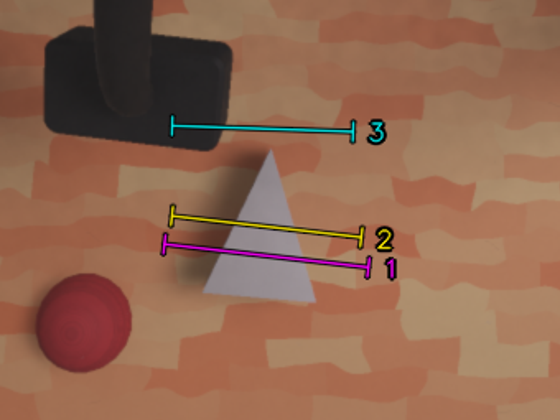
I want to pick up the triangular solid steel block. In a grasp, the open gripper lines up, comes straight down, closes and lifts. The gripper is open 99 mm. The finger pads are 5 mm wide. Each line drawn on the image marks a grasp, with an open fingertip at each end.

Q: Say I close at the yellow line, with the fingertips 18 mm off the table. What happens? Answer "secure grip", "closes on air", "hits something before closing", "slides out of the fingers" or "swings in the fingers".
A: secure grip
